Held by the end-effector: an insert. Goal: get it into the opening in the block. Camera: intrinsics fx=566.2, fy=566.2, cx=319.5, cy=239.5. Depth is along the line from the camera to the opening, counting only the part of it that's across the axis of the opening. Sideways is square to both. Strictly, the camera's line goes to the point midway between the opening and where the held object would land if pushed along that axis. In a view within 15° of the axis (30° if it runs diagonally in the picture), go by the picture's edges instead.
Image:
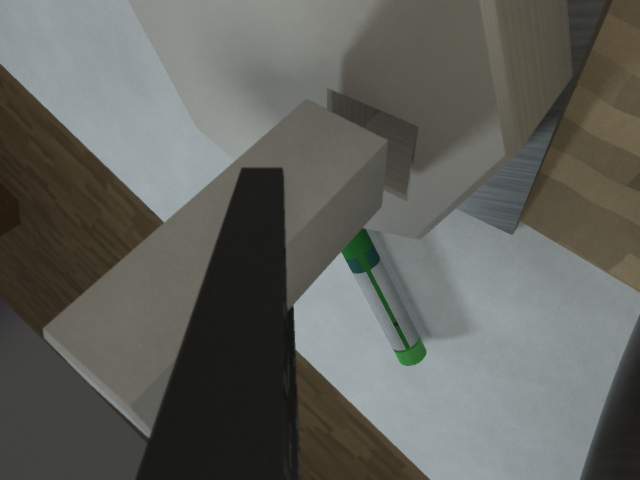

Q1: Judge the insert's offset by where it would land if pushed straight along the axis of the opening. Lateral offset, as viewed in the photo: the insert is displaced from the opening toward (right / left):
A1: Left
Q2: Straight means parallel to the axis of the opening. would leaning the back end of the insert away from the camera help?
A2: no
